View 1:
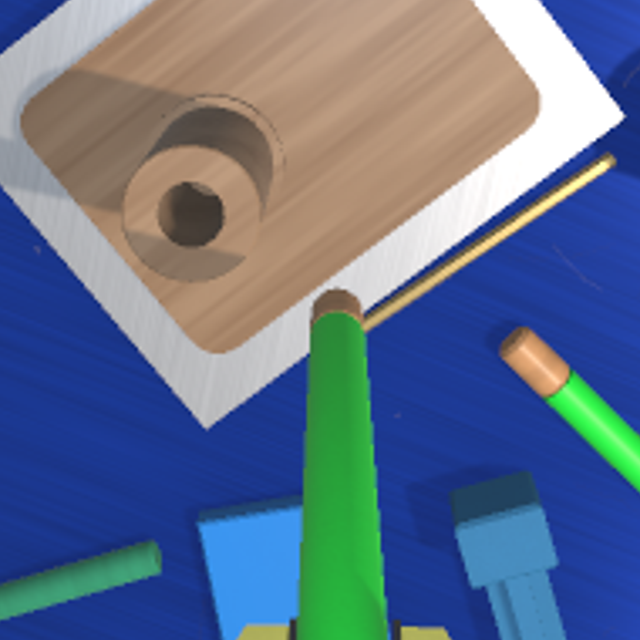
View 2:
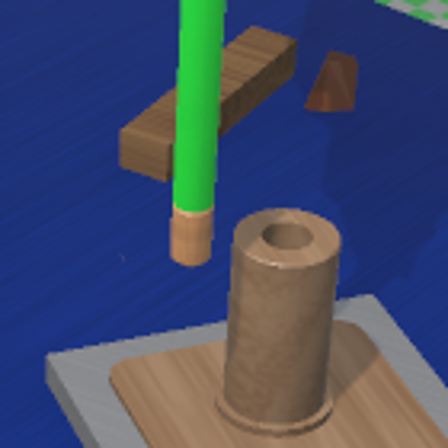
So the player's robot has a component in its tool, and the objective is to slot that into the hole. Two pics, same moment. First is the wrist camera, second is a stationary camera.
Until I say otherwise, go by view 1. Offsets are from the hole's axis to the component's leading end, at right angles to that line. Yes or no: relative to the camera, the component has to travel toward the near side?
Yes
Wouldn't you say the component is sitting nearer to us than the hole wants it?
No
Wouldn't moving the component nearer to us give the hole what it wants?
Yes
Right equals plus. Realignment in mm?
-27 mm
